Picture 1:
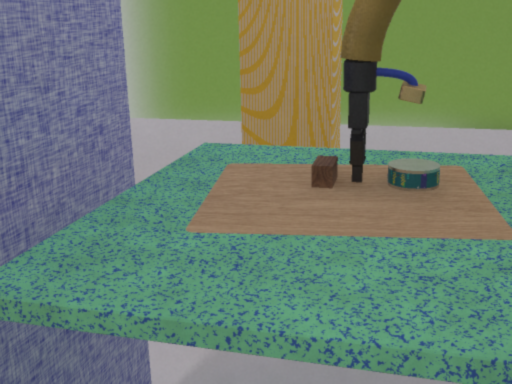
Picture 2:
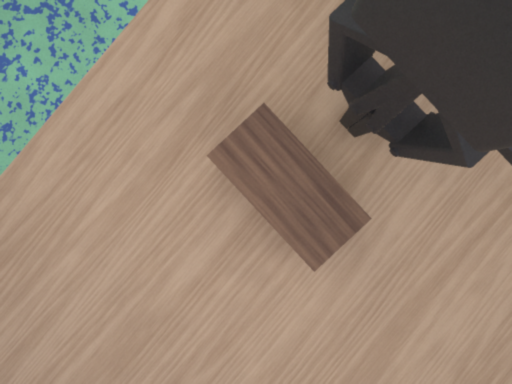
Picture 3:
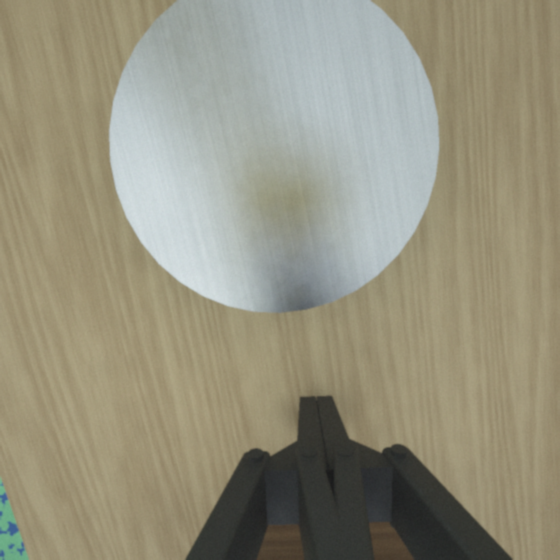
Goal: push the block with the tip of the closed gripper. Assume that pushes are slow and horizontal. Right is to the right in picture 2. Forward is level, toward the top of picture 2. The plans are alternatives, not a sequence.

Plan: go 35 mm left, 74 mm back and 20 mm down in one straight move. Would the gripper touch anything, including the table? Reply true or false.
true

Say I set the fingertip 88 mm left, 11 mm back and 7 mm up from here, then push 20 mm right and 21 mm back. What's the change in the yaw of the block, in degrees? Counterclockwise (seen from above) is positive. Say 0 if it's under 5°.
10

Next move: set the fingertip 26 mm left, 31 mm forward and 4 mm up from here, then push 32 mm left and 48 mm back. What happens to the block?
It slides, and turns counterclockwise by about 30° (seen from above).
